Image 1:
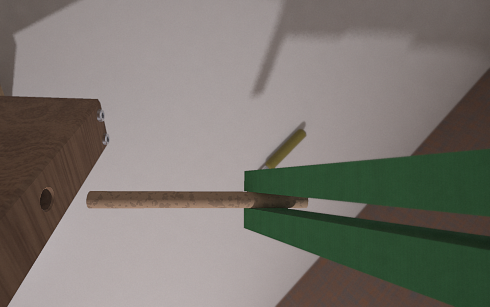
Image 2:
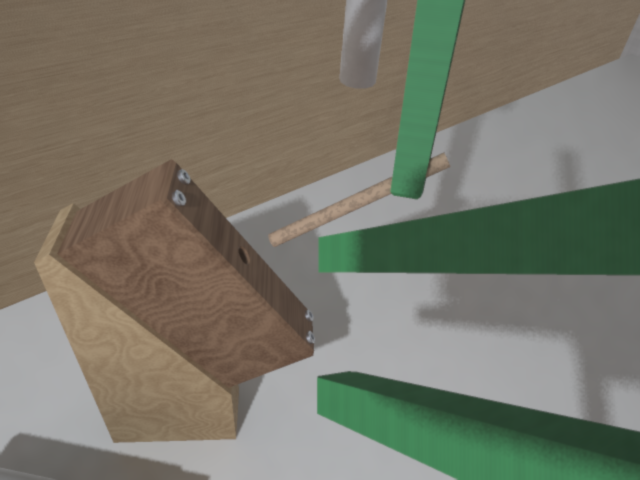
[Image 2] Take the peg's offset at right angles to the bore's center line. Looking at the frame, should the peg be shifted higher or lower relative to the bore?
Lower
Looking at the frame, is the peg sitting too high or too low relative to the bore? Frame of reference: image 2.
Too high
